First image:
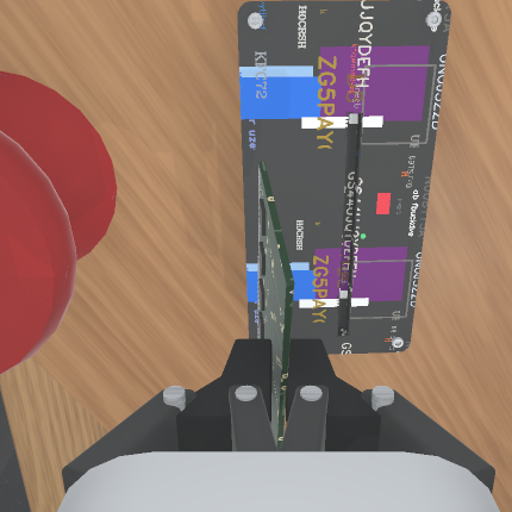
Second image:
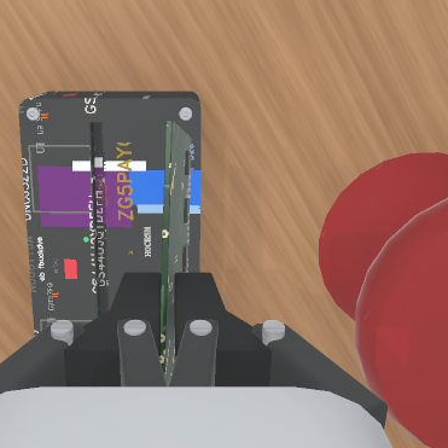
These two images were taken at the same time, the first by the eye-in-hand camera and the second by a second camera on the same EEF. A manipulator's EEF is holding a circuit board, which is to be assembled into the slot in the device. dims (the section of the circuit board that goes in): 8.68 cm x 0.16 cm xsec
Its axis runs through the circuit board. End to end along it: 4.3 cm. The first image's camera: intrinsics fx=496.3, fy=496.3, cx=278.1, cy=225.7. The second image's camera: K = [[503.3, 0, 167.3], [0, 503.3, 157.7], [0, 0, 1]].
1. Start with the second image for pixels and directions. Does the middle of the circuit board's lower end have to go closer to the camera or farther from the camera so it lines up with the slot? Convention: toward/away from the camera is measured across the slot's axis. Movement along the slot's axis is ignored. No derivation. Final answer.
farther
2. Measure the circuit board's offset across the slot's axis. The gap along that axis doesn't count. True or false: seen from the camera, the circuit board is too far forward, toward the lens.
True
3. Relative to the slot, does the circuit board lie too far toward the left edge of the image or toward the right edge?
It lies too far toward the right edge.
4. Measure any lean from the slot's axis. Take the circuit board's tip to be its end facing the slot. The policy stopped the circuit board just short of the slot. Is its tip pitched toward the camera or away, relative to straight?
Its tip is pitched away from the camera.
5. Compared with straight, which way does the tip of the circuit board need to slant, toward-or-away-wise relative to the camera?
Toward the camera
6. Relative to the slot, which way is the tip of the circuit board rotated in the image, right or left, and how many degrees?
Right, 10 degrees
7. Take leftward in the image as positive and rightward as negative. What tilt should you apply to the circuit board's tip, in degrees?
10°
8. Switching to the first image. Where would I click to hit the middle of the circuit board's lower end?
(260, 279)
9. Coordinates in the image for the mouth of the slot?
(348, 236)
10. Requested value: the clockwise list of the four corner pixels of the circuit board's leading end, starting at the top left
(258, 168), (264, 168), (261, 358), (257, 359)
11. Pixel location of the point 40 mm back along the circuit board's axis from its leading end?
(280, 394)
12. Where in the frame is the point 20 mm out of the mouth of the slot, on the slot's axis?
(359, 261)
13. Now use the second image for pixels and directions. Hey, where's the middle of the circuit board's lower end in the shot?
(185, 273)
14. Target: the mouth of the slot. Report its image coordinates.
(100, 239)
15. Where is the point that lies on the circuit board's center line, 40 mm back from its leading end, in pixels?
(165, 300)
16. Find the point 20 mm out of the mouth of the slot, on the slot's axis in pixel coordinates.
(89, 261)
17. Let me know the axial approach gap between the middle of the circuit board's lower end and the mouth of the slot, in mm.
29.4 mm
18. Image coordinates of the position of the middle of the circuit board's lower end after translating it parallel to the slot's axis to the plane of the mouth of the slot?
(186, 238)
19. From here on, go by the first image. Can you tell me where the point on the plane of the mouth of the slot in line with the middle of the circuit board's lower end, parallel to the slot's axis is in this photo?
(259, 239)
